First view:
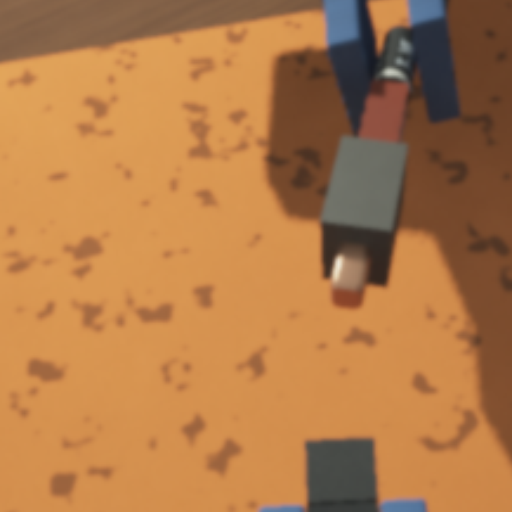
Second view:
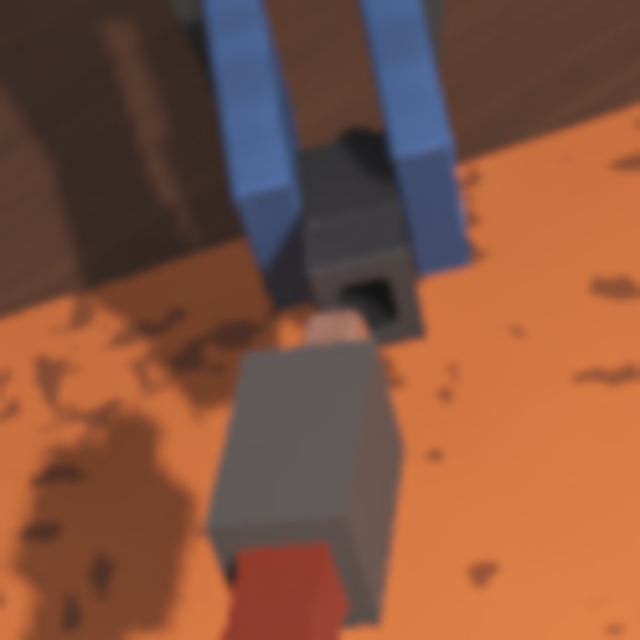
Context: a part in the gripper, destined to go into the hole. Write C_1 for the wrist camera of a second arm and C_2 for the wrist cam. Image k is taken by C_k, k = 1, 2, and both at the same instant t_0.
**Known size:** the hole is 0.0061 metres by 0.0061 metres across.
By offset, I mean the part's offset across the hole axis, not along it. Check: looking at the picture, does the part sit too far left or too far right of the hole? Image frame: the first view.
Too far right
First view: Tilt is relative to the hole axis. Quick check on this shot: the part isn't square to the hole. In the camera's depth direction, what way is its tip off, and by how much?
Toward the camera, 8°
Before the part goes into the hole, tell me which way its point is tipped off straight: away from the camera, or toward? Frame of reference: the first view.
Toward
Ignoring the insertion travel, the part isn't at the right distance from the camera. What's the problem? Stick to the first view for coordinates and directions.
It's too close to the camera.
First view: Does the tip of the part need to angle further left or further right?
Further right
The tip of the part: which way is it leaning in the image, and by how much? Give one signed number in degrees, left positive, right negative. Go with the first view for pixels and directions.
12°
